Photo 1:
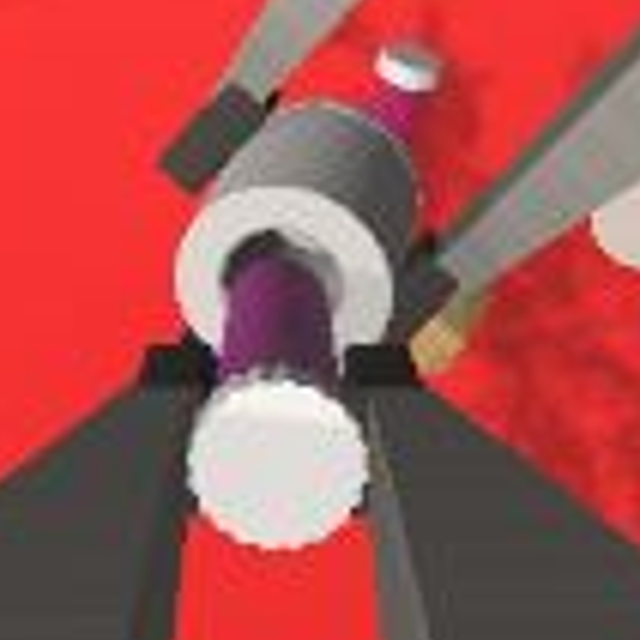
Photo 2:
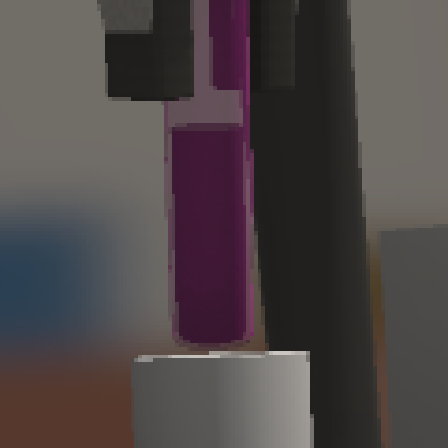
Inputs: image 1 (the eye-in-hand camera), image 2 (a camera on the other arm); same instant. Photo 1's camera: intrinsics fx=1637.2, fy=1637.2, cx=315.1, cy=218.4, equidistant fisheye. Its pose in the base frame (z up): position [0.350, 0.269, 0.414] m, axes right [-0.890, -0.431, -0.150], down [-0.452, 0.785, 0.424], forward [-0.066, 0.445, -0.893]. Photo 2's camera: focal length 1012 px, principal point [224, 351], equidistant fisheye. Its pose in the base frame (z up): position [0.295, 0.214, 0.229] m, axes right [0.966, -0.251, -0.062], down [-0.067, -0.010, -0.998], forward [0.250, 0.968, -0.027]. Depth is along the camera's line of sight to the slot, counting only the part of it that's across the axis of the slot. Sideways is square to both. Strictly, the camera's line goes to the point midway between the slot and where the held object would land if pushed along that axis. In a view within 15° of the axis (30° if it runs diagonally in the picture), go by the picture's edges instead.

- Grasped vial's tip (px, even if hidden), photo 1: [278, 307]
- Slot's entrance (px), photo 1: [282, 287]
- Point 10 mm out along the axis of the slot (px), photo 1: [267, 322]
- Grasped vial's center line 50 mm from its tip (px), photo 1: [278, 422]
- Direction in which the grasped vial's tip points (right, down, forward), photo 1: [-0.02, -0.18, 0.98]
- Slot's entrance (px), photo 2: [219, 355]
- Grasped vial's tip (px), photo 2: [212, 339]
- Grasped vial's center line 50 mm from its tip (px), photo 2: [205, 33]
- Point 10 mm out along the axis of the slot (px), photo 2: [217, 294]
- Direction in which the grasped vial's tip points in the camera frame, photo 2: [0.02, 0.94, 0.33]
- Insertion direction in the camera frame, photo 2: [0.04, 1.00, 0.02]
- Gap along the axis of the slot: 2.6 mm
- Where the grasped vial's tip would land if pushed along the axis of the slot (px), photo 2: [213, 355]
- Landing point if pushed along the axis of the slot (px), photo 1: [282, 298]
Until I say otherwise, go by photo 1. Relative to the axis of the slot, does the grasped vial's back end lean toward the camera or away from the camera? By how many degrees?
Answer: Toward, 17°
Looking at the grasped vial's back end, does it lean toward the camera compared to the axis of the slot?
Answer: Yes
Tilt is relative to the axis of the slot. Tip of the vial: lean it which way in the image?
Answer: Right
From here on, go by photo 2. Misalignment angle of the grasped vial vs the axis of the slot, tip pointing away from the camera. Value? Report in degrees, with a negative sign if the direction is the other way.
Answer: 18
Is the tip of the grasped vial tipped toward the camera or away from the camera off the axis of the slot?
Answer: Away
